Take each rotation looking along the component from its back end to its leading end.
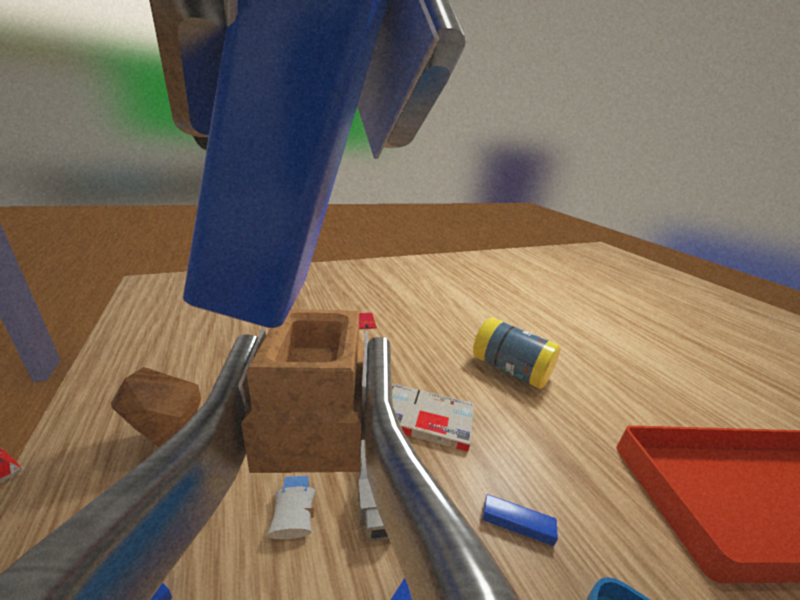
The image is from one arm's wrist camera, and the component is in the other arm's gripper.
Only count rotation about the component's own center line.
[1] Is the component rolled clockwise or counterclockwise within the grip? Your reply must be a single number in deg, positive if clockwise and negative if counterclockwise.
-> 26
